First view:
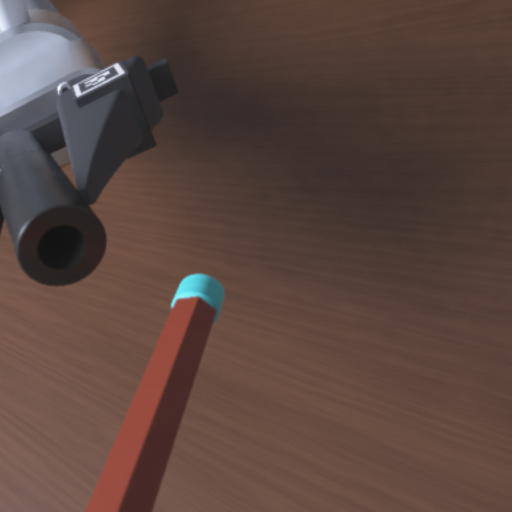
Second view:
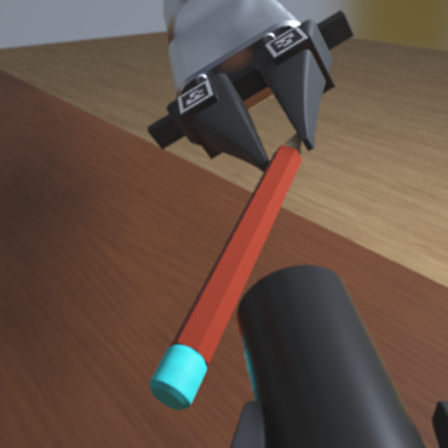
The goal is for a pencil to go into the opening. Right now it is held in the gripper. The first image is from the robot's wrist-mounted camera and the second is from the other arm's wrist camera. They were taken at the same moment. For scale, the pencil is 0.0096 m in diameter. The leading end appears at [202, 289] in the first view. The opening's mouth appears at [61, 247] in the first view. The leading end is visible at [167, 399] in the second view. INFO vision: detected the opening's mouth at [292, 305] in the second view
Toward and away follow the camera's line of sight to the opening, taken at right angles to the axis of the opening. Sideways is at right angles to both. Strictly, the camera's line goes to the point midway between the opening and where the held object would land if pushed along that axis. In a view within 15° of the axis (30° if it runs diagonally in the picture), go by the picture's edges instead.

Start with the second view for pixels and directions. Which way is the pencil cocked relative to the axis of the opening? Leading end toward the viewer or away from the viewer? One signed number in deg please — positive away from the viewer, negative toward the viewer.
6
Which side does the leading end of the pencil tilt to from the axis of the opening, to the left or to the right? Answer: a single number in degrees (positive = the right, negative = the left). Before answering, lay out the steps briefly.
Leading end at [167, 399]
50 mm back along its center line: [254, 223]
If it were straight, that would be at [158, 234]
The difference has a component of 96.5 px to the right
At about 3.47 px/mm, that's 96.5 / 3.47 = 27.8 mm
Its tail end leans asin(27.8 / 50) = 34° that way, so its leading end points to the left
Answer: -34
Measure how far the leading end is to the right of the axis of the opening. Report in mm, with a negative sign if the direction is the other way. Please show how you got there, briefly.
Leading end at [167, 399], opening at [292, 305]
Gap along the axis ≈ 2.3 mm
Pushed straight in, it lands at [167, 410]
Its miss has a component of 140.8 px to the left
Scale that way ≈ 5.27 px/mm
Offset = 140.8 / 5.27 = 26.7 mm
Answer: -26.7
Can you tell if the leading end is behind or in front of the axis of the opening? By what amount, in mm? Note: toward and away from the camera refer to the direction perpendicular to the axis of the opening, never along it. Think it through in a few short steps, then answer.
The second view: leading end at [167, 399], opening at [292, 305]
The first view: leading end at [202, 289], opening at [61, 247]
Let g be the gap along the axis, d the offset away from the second view's camera, and s the offset to the right in the second view
s ≈ -26.7 mm
In the second view it looks -8.7 mm out along the axis: 0.79 g - 0.6 d - 0.11 s = -8.7
In the first view it looks 23.2 mm out along the axis: 0.47 g + 0.88 d - 0.09 s = 23.2
Solving: g = 2.3 mm, d = 22.4 mm
Answer: behind, 22.4 mm
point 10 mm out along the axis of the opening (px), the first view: [71, 267]
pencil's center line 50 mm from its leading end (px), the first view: [142, 448]
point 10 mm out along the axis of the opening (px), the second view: [277, 265]
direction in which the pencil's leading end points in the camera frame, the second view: [-0.40, 0.56, -0.73]
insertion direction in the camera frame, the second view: [0.17, 0.46, -0.87]
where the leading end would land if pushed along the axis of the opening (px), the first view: [197, 284]
